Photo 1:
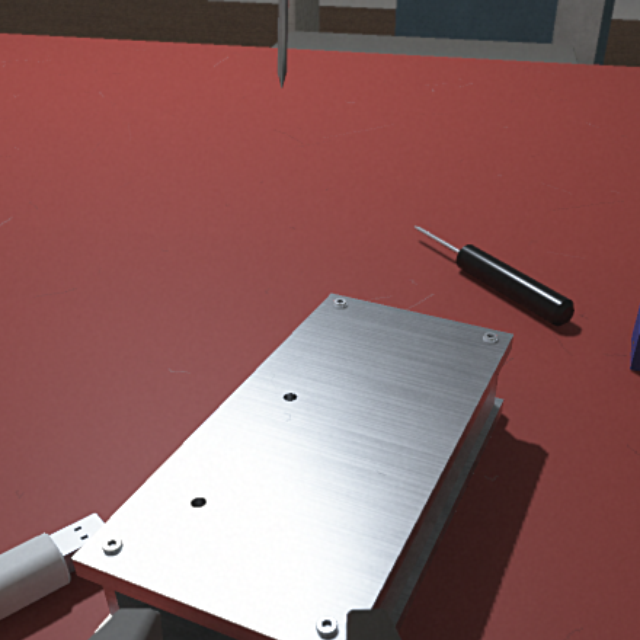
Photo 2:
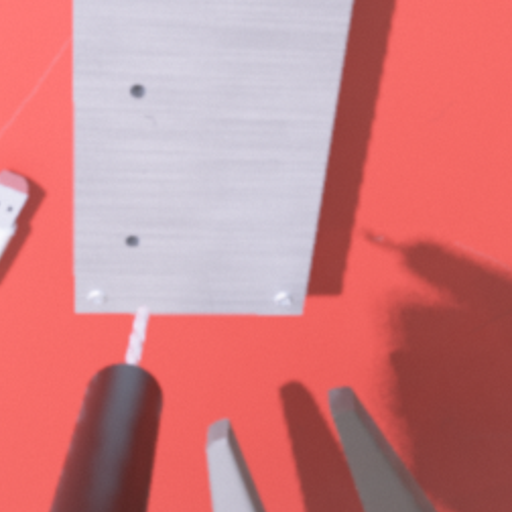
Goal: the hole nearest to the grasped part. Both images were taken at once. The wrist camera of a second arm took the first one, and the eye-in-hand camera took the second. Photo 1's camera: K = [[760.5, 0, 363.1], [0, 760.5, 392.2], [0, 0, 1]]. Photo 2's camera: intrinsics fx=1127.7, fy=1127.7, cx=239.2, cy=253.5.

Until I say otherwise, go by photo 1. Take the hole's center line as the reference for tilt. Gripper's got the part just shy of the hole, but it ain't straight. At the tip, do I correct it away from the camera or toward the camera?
Away

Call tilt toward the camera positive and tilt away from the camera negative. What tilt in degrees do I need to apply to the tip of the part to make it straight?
-21°

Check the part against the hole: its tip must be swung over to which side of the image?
Right

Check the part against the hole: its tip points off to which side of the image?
Left

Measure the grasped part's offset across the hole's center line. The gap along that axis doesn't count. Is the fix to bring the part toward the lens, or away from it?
Toward the lens, 3 mm.

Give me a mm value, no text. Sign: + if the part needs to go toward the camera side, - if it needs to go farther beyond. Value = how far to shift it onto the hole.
3

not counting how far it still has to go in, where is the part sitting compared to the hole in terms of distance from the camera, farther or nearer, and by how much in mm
farther, 3 mm

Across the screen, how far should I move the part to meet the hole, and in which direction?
1 mm to the left

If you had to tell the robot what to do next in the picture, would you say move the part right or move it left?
I'd say move it left.
